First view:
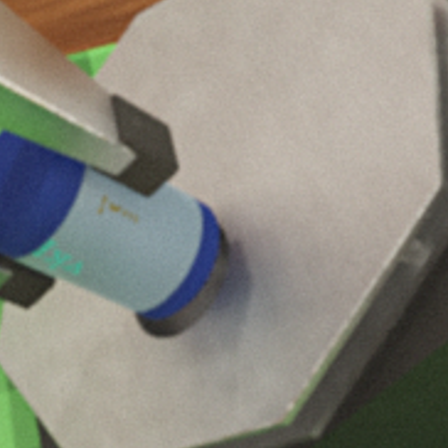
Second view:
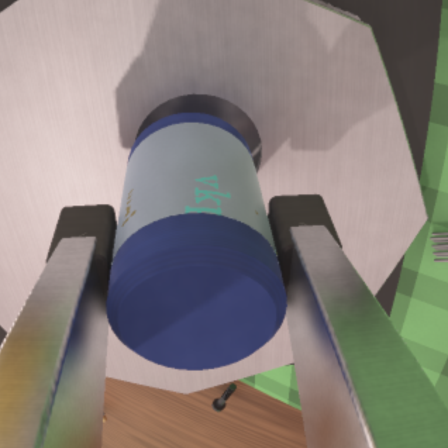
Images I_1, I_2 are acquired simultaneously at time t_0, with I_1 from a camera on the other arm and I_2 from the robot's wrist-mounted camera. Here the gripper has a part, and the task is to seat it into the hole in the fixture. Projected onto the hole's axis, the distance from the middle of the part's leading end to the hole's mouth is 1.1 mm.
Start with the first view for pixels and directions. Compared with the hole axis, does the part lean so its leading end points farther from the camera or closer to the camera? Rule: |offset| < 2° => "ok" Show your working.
Leading end at [180, 262]
30 mm back along its center line: [73, 209]
If it were straight, that would be at [79, 207]
The difference has a component of 4.5 px farther from the camera
At about 2.62 px/mm, that's 4.5 / 2.62 = 1.7 mm
Its tail end leans asin(1.7 / 30) = 3° that way, so its leading end points closer to the camera
Final answer: Closer

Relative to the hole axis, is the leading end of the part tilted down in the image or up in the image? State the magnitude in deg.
Up, 2°

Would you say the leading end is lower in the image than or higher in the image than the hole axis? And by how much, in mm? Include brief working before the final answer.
Leading end at [180, 262], hole at [180, 276]
Gap along the axis ≈ 1.1 mm
Pushed straight in, it lands at [184, 264]
Its miss has a component of 12.5 px up in the image
Scale that way ≈ 4.48 px/mm
Offset = 12.5 / 4.48 = 2.8 mm
Final answer: Higher, 2.8 mm
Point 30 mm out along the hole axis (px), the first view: [78, 222]
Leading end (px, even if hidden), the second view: [190, 165]
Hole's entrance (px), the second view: [198, 154]
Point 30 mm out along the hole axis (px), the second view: [194, 232]
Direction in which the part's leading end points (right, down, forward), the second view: [-0.04, -0.61, 0.79]
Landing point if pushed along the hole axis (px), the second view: [190, 162]

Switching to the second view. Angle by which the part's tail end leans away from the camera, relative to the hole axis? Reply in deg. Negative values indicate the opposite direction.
1

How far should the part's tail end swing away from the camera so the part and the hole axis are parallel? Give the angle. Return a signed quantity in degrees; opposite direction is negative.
-1
